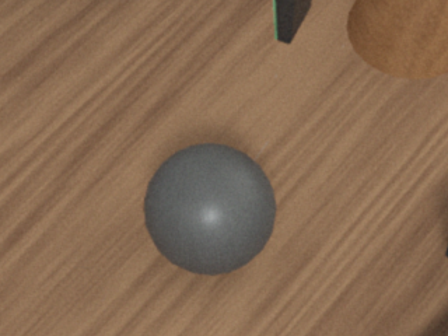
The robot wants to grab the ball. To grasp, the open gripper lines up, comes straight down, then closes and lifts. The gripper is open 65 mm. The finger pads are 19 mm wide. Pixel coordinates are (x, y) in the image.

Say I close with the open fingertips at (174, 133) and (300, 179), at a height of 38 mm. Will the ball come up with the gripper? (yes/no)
no
